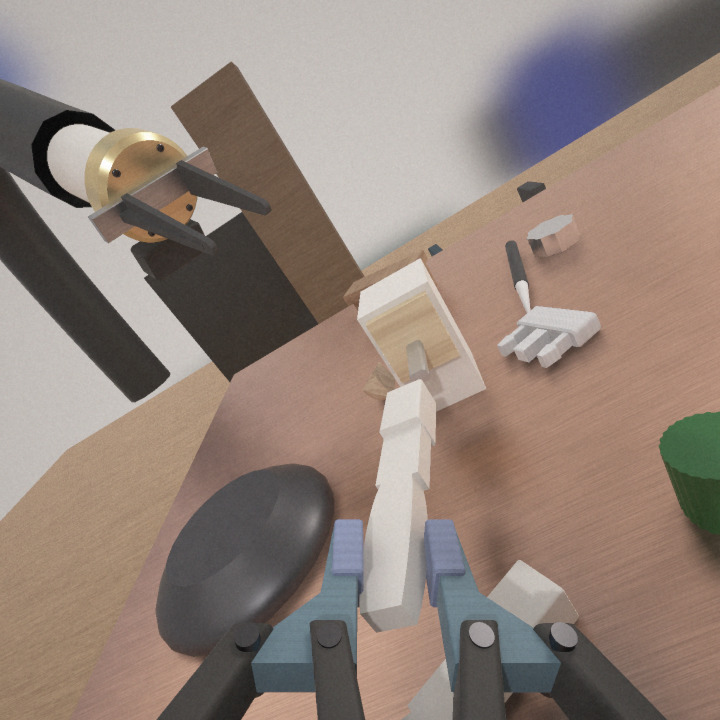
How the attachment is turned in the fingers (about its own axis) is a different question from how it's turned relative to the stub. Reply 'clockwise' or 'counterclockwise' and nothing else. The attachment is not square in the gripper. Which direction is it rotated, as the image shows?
counterclockwise

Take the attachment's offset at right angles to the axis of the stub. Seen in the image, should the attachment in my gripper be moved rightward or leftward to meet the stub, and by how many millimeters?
Rightward, 4 mm

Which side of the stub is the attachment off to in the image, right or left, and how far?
Left, 4 mm

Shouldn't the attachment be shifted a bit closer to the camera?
Yes

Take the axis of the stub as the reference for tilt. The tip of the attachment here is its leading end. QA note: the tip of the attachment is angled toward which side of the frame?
Right
